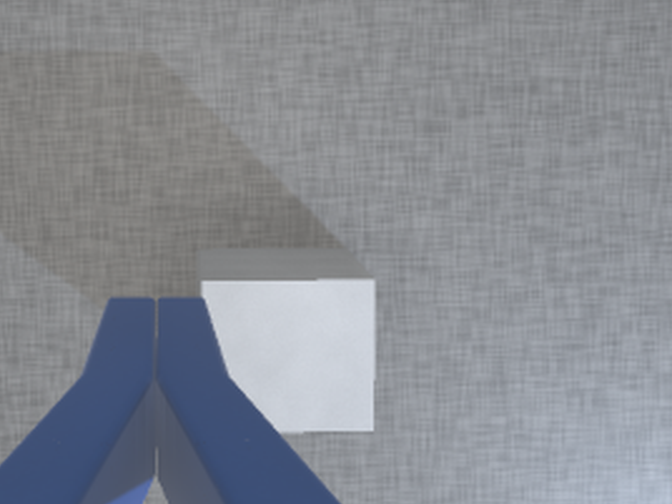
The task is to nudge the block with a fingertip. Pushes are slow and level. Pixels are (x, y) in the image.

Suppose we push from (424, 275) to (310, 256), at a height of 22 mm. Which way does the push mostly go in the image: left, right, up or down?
left

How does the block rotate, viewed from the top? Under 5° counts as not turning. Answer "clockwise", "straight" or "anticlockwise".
anticlockwise
